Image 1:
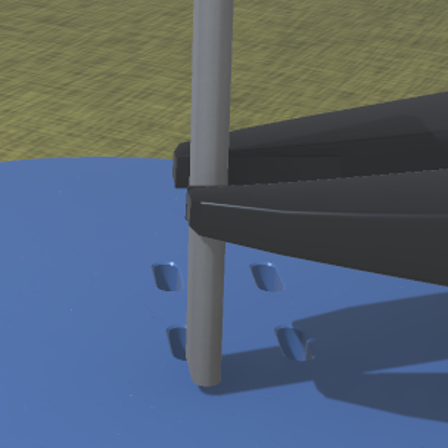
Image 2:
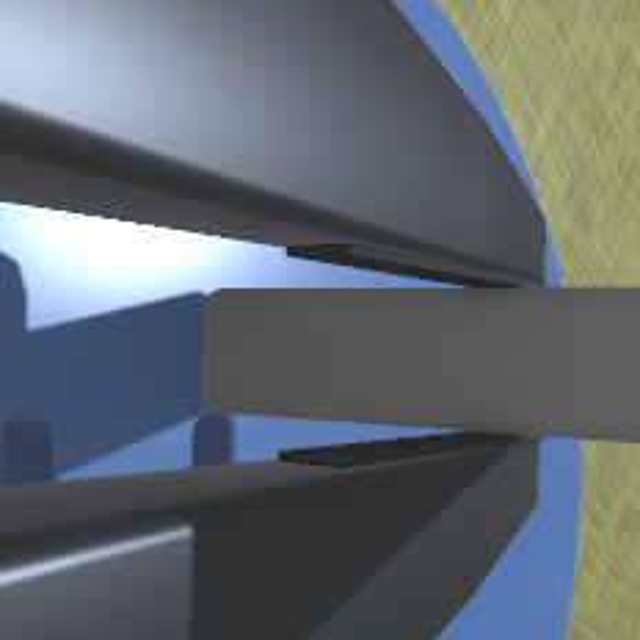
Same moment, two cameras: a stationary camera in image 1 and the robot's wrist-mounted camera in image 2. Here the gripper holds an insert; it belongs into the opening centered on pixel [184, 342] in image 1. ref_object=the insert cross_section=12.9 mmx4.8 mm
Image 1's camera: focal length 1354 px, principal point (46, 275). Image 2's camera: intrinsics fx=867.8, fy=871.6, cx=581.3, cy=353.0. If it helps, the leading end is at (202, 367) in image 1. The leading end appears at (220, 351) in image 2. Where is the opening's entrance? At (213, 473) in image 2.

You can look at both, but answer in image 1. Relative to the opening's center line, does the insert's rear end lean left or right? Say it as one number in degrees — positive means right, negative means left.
-2.2
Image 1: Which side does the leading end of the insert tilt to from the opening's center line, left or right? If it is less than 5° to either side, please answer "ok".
ok
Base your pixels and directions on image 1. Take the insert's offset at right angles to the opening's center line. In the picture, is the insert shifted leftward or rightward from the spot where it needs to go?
It's shifted rightward.
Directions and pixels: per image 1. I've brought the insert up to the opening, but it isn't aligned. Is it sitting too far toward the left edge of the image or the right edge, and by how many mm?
The right edge, 3 mm
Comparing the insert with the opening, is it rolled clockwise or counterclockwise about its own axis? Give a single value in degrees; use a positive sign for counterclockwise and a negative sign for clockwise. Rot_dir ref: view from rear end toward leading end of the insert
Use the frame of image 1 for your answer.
0.6
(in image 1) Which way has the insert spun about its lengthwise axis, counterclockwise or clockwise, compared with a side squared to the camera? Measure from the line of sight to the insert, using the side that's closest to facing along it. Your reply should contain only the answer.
Counterclockwise
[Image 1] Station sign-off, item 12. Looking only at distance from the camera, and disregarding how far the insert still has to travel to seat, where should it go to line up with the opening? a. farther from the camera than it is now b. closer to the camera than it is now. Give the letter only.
a
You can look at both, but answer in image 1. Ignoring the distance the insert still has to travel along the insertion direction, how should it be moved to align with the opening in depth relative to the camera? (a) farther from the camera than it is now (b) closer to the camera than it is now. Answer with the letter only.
a
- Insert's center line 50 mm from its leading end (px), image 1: (211, 80)
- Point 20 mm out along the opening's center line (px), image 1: (191, 238)
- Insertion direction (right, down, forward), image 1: [-0.02, 0.91, 0.42]
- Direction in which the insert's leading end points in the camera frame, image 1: [0.02, 0.91, 0.42]
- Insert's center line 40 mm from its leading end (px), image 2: (574, 362)
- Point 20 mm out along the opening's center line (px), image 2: (363, 490)
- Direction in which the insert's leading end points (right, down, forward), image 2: [-0.92, -0.03, 0.40]
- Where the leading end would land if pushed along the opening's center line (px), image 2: (207, 350)
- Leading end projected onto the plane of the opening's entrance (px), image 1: (202, 377)
